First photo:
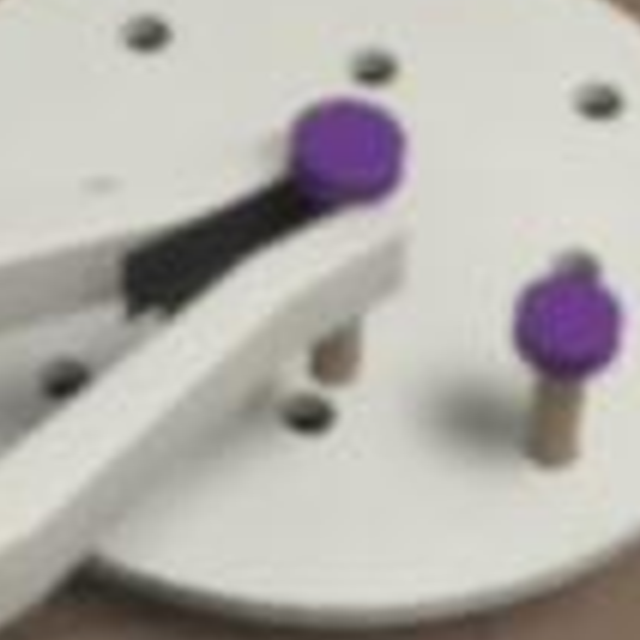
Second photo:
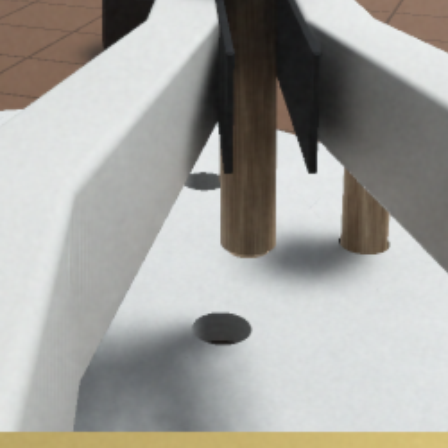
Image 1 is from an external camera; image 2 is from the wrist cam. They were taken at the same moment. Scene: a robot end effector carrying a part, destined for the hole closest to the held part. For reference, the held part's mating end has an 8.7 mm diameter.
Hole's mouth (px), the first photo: [308, 414]
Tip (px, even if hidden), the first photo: [332, 372]
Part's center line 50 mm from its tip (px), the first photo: [348, 140]
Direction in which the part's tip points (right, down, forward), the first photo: [-0.11, 0.52, 0.85]
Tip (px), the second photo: [248, 248]
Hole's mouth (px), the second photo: [221, 328]
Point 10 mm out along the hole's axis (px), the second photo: [222, 271]
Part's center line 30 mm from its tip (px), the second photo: [248, 65]
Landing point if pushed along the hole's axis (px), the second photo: [246, 323]
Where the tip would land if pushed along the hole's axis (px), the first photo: [330, 426]
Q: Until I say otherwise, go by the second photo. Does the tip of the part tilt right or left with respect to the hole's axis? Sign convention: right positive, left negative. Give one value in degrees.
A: 1
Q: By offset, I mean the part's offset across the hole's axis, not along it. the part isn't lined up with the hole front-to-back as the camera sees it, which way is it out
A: back, away from the camera
